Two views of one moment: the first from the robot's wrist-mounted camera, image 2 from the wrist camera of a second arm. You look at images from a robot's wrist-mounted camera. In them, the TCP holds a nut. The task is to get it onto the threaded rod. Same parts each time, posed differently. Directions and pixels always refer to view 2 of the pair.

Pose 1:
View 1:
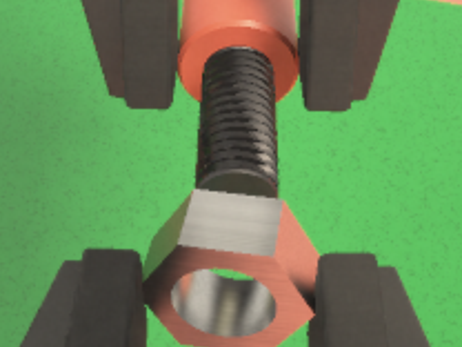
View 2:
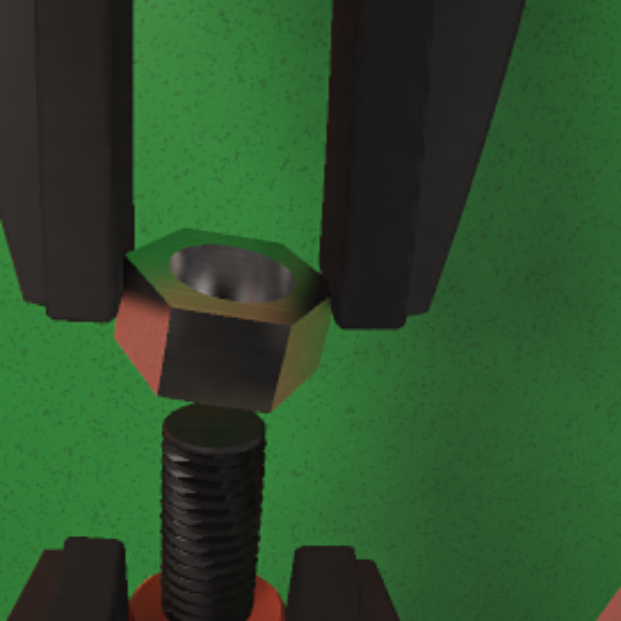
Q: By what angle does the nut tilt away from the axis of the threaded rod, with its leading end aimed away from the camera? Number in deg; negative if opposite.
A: 8
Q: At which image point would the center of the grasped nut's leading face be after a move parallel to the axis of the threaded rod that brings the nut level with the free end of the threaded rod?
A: (213, 423)
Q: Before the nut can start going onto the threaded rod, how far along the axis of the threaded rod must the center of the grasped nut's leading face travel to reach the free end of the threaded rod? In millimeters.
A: 7 mm

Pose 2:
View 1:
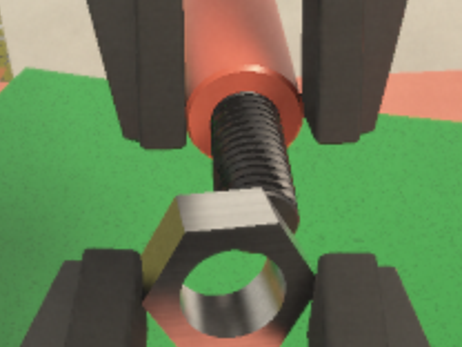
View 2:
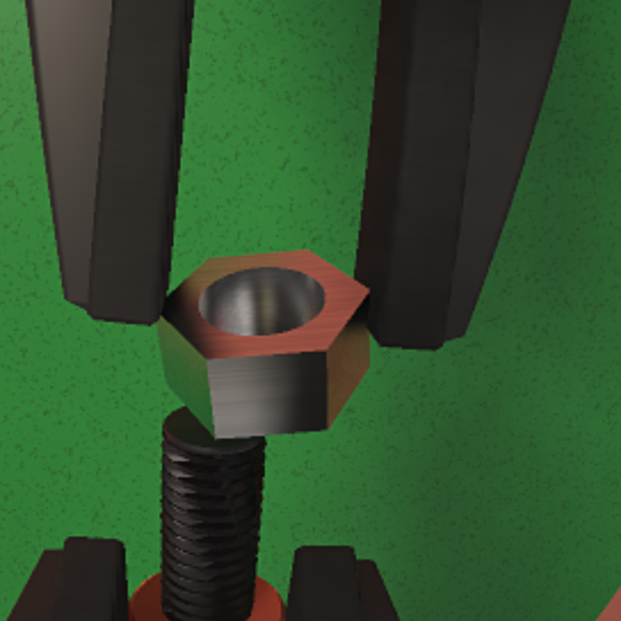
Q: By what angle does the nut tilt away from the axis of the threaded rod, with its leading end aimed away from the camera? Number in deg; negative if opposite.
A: 13
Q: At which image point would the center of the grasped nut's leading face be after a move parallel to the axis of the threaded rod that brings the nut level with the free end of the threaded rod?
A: (265, 424)
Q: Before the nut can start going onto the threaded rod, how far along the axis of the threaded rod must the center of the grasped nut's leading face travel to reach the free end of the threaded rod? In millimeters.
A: 5 mm

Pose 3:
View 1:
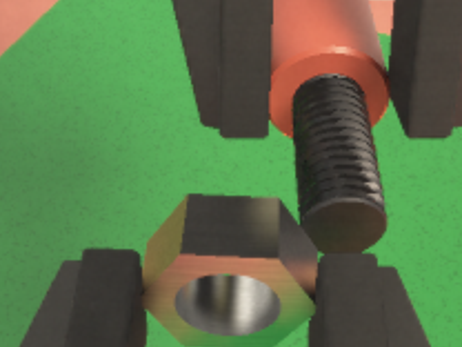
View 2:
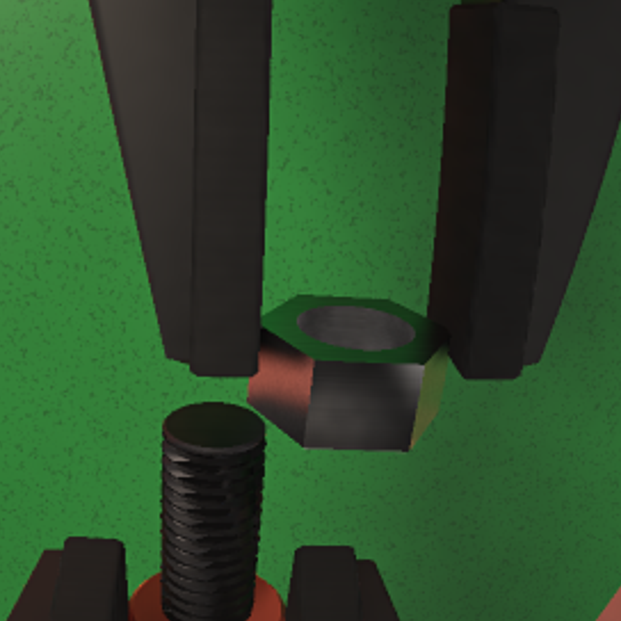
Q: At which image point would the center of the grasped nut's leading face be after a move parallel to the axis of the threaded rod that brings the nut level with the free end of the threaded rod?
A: (343, 419)
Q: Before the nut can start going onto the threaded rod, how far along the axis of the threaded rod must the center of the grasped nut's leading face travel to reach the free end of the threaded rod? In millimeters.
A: 1 mm

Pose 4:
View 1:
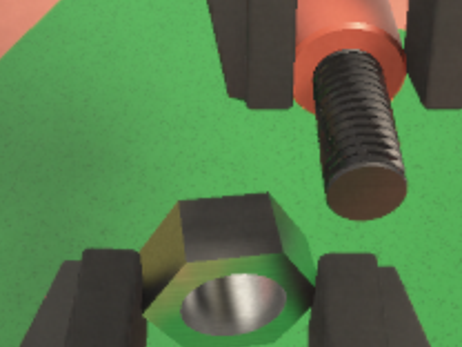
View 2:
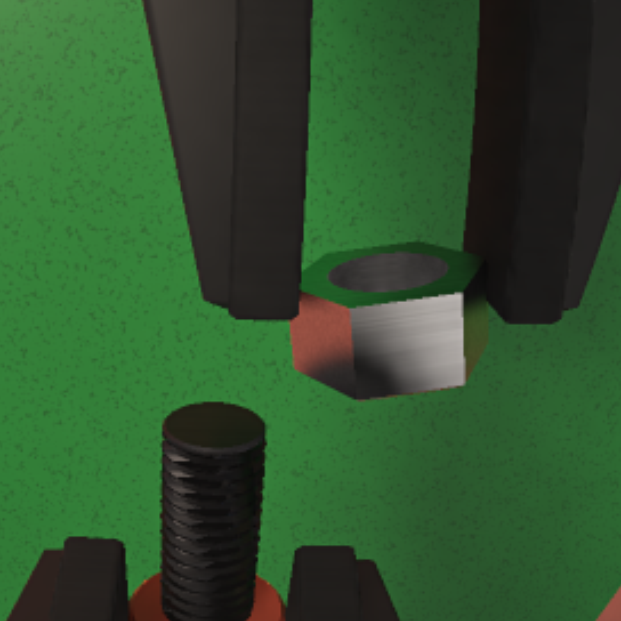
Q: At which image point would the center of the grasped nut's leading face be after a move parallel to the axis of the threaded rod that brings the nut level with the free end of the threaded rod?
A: (386, 419)
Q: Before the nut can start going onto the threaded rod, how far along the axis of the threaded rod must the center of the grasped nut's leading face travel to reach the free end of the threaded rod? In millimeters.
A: 6 mm

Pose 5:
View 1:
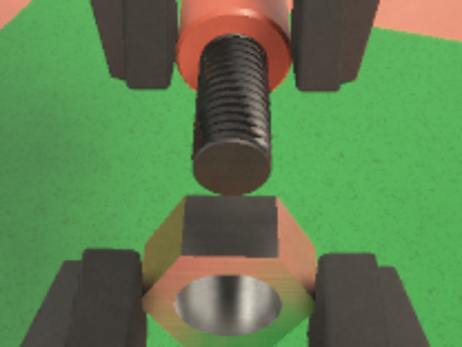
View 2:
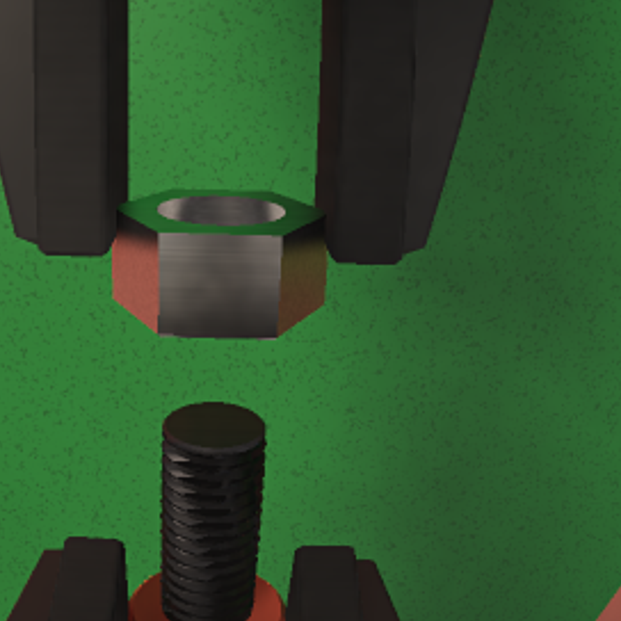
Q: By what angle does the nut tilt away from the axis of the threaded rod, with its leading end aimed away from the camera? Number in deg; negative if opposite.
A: 0
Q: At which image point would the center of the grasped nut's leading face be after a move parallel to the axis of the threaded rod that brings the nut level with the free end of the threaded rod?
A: (214, 423)
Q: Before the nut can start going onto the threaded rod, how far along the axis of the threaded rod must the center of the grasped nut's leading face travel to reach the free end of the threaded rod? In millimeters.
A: 12 mm
